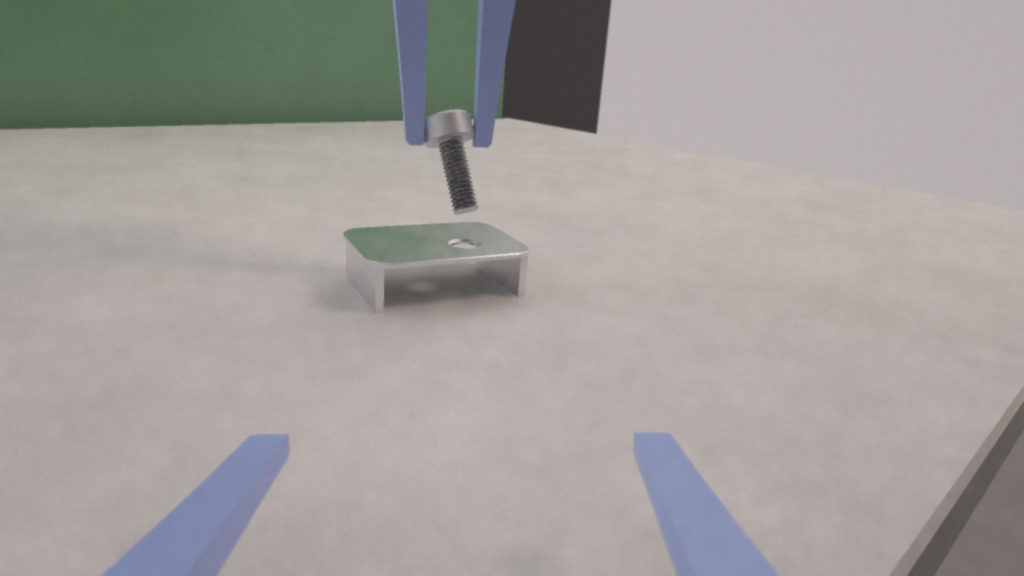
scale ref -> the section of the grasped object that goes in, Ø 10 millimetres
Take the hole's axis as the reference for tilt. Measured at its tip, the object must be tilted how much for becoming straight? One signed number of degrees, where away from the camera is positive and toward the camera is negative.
+22°

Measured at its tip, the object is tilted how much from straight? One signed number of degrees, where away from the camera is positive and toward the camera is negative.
-22°

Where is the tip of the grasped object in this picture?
(466, 211)

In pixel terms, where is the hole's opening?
(464, 243)

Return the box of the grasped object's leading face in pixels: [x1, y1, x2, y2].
[453, 208, 478, 214]

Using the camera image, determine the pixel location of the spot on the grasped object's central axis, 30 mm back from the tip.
(448, 133)

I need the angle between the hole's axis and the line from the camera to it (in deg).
74°

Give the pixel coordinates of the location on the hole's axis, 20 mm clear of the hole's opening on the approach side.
(467, 191)

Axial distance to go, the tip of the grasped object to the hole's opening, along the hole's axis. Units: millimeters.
13 mm

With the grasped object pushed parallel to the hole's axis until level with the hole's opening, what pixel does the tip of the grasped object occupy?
(464, 244)

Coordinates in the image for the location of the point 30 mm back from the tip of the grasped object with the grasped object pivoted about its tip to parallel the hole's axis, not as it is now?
(470, 129)
